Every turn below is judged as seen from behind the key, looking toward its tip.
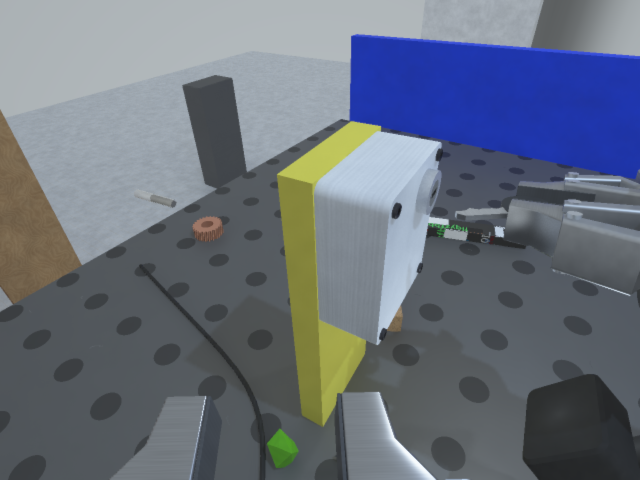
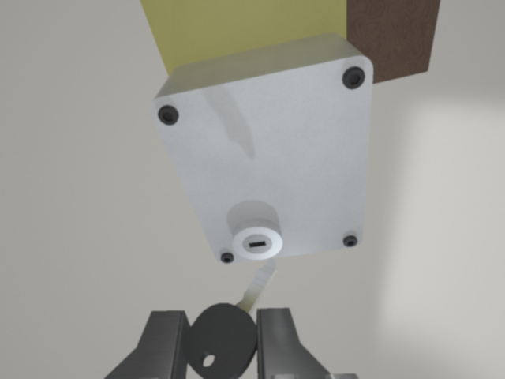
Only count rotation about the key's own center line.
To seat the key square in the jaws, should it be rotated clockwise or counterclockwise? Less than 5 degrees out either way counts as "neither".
Clockwise
